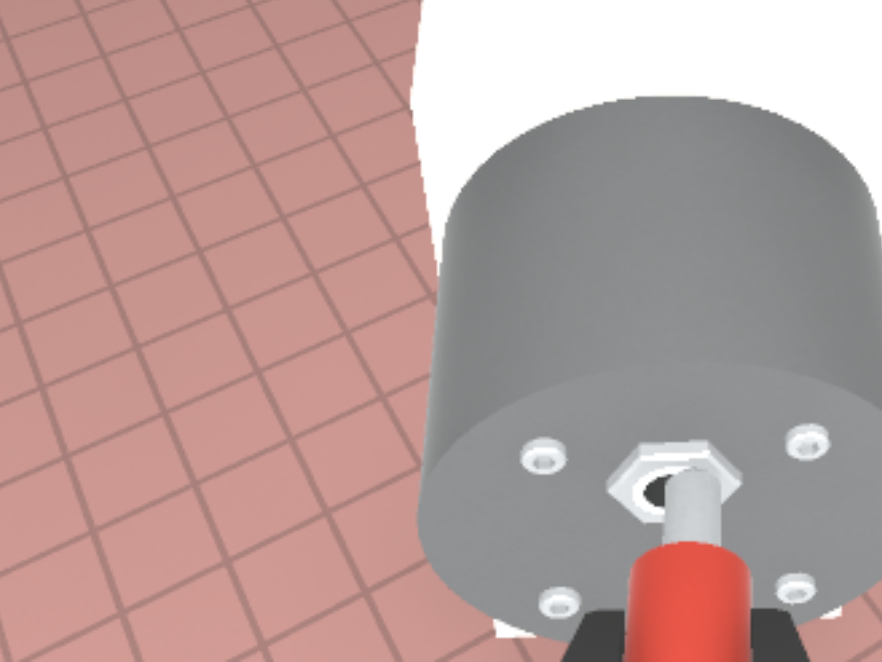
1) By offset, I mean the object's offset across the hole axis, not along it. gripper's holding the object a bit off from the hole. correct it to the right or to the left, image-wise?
to the left
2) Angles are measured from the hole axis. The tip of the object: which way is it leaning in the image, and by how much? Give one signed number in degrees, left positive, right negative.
-5°
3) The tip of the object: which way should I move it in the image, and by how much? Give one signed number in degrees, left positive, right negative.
5°
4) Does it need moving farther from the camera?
Yes.
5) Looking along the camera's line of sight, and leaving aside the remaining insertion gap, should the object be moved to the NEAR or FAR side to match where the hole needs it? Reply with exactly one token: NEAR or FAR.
FAR
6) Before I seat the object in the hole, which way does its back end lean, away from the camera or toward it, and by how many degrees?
Toward the camera, by 4 degrees.
